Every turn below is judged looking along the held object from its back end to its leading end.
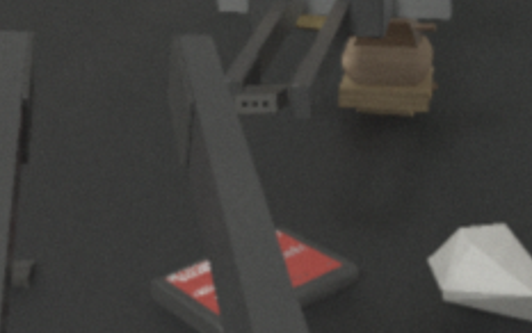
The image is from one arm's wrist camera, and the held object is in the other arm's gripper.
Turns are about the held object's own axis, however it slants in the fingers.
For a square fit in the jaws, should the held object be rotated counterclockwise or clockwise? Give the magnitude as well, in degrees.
6° counterclockwise

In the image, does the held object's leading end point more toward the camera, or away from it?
Toward
